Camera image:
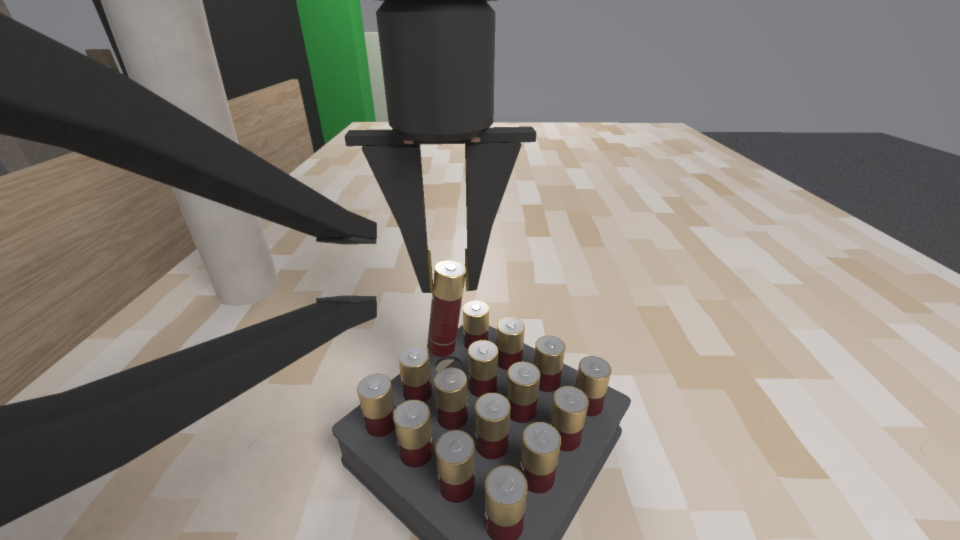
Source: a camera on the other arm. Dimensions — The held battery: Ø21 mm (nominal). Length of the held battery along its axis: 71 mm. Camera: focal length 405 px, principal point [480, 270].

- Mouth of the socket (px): [449, 365]
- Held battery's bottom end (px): [441, 347]
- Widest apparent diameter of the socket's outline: 27 px
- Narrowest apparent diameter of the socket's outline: 20 px
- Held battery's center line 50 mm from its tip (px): [447, 293]
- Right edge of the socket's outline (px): [462, 364]
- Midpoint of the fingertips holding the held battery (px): [449, 288]
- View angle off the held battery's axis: 47.8°
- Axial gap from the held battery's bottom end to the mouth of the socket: 0.022 m
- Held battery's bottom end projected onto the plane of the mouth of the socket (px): [442, 368]
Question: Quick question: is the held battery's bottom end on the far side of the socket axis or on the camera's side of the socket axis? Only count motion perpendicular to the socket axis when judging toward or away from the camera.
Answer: Camera's side
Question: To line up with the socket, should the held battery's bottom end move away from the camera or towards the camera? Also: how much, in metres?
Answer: Away, 0.003 m
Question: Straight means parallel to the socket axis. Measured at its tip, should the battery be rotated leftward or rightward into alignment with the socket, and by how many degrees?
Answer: Rightward, 8.1°
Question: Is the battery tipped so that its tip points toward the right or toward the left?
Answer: Its tip points toward the left.
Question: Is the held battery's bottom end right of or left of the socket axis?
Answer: Left
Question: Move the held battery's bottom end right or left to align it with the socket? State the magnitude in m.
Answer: Right, 0.005 m
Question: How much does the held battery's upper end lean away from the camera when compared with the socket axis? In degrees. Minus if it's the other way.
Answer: 0.1
